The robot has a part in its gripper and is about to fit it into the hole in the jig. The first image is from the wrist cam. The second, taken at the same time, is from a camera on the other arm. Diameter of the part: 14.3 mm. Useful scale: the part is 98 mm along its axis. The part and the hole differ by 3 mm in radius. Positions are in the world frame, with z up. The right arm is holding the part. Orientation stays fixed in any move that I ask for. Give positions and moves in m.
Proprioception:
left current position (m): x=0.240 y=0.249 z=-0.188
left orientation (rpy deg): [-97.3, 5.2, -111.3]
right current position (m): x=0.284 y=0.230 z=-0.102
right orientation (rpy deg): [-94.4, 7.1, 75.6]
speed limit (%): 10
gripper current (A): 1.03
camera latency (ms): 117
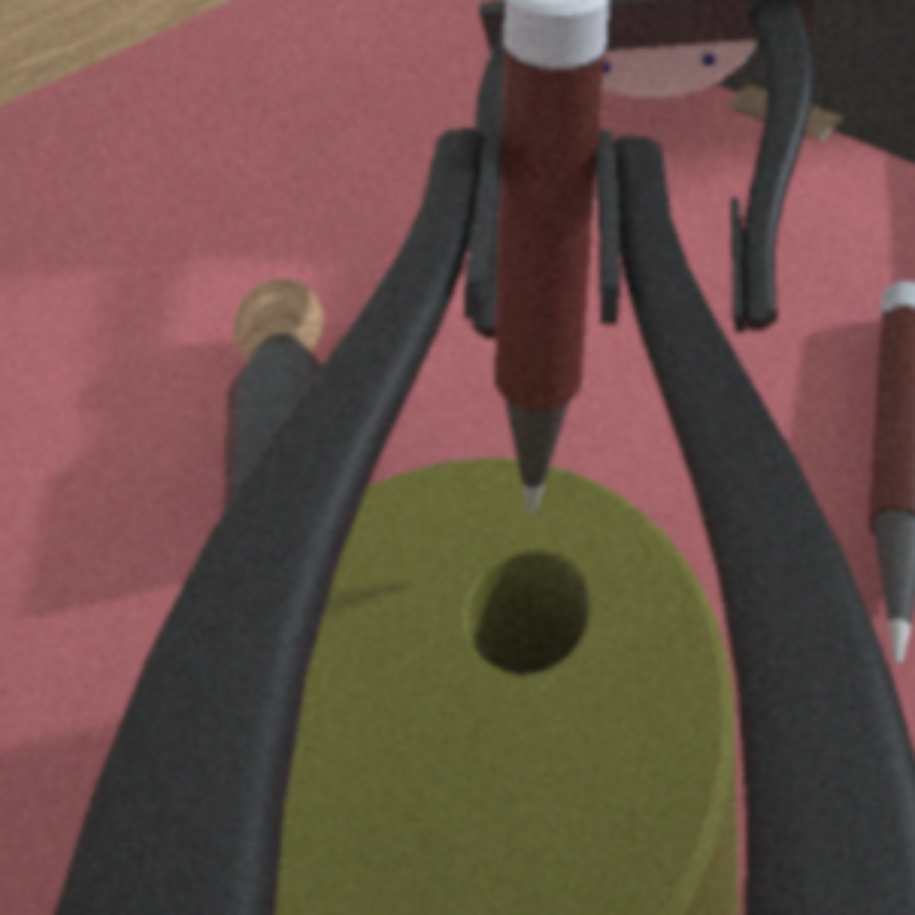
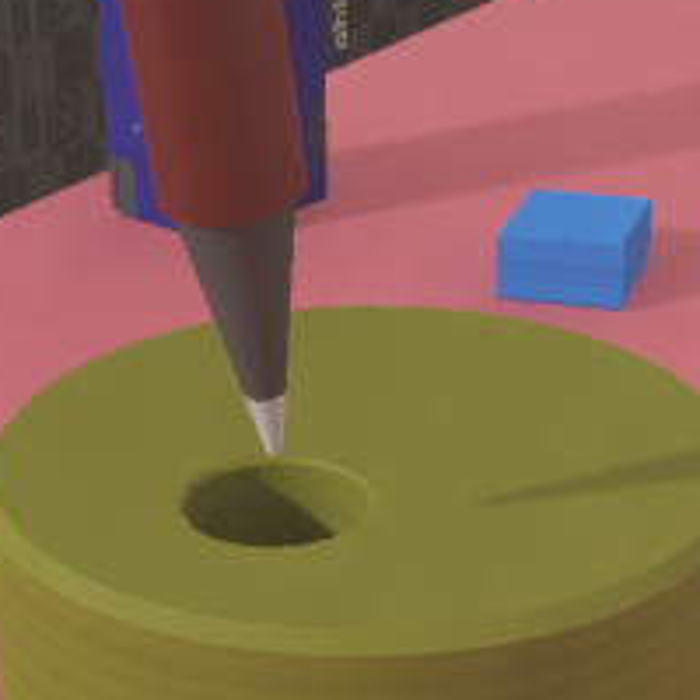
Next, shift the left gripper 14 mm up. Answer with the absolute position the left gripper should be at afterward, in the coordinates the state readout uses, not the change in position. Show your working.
Now at x=0.240 y=0.249 z=-0.188
Move by x=0.000 y=0.000 z=0.014
x: 0.240 + 0.000 = 0.240
y: 0.249 + 0.000 = 0.249
z: -0.188 + 0.014 = -0.174
So: x=0.240 y=0.249 z=-0.174
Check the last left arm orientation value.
[-97.3, 5.2, -111.3]
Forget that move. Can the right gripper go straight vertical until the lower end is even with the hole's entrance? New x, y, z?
x=0.284 y=0.230 z=-0.113
